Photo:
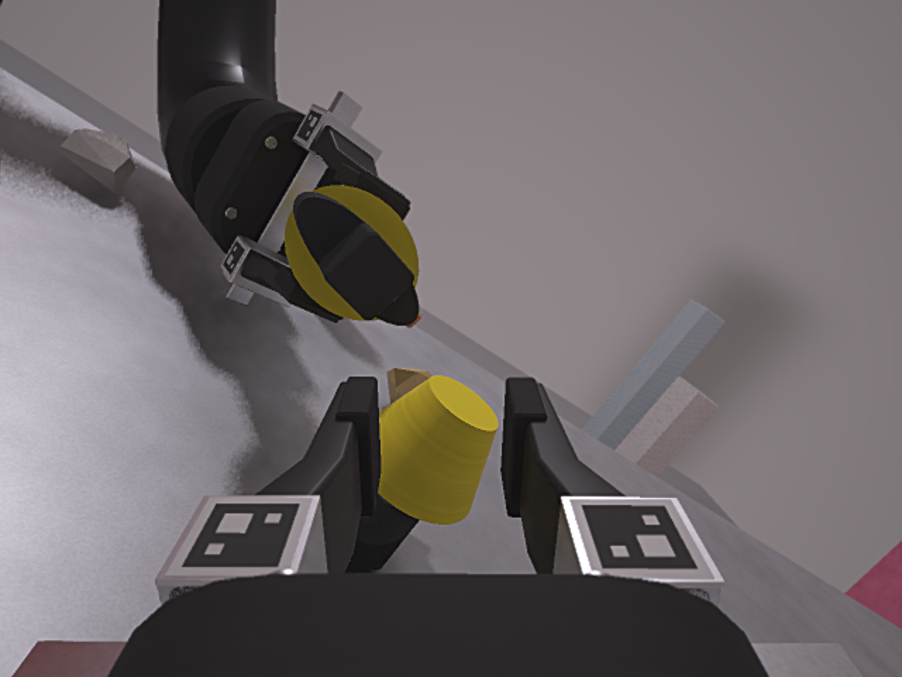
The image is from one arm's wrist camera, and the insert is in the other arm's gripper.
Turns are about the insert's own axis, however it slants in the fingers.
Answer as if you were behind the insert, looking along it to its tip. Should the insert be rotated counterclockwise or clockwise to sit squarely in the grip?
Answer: Clockwise
